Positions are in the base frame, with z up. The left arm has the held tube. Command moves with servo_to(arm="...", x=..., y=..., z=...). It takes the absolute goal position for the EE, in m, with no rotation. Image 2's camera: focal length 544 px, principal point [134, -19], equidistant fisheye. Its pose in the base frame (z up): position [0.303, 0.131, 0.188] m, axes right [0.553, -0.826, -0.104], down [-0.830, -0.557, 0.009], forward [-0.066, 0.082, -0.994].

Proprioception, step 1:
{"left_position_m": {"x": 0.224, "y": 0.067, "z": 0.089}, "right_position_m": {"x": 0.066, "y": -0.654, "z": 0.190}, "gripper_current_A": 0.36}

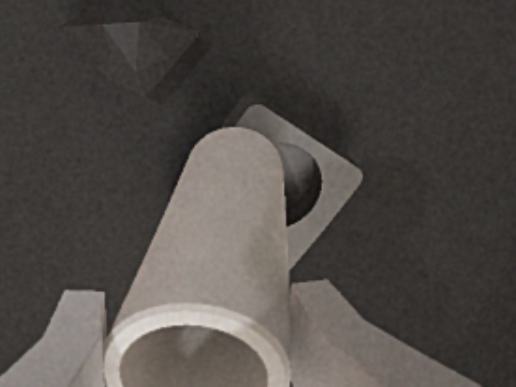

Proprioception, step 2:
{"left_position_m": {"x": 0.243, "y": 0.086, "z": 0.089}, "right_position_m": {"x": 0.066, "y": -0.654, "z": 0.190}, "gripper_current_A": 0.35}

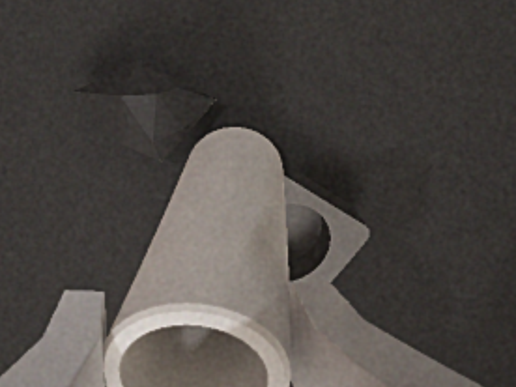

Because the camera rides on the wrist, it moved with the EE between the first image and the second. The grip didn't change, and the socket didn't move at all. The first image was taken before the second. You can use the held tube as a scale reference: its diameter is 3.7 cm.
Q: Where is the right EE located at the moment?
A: {"x": 0.066, "y": -0.654, "z": 0.190}
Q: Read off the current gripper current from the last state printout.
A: 0.35 A
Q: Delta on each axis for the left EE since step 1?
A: {"x": 0.019, "y": 0.019, "z": 0.000}
